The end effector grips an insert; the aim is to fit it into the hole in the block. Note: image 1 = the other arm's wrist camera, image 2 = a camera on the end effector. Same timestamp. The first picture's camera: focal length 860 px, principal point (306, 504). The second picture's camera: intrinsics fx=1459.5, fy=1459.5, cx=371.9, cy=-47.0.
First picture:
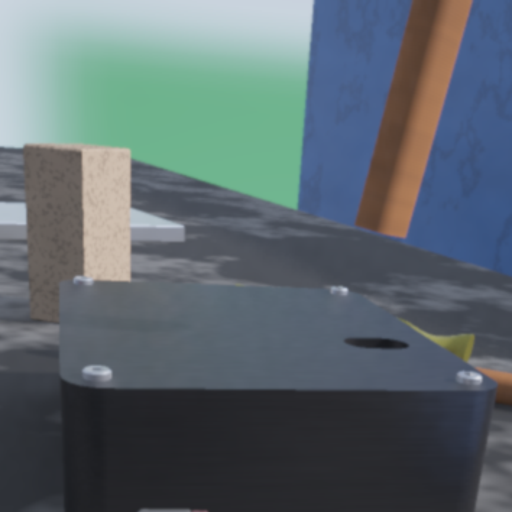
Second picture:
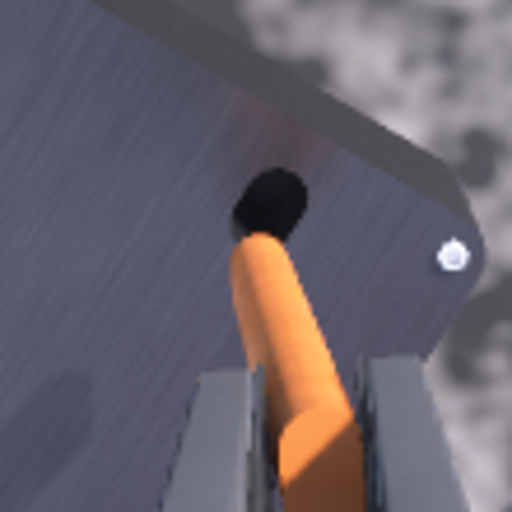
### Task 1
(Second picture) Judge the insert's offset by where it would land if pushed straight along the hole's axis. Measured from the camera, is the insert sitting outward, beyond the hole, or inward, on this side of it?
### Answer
Outward

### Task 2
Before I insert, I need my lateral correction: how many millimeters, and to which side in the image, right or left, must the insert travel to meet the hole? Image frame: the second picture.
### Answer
0.9 mm, right

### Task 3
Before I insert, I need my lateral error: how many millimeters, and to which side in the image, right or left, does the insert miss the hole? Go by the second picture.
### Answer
0.9 mm, left

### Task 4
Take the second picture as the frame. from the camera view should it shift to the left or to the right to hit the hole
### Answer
to the right

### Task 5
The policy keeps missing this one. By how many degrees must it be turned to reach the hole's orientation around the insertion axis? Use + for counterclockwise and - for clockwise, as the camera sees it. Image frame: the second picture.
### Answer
-35.5°

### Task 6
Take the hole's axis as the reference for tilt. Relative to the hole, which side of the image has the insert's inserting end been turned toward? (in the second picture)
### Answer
Left

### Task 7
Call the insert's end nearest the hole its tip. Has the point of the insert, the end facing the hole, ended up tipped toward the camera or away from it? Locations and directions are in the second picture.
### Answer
Away from it

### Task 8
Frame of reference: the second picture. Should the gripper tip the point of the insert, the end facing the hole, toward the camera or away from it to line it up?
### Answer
Toward the camera

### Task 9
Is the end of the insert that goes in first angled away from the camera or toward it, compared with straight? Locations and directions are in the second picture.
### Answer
away
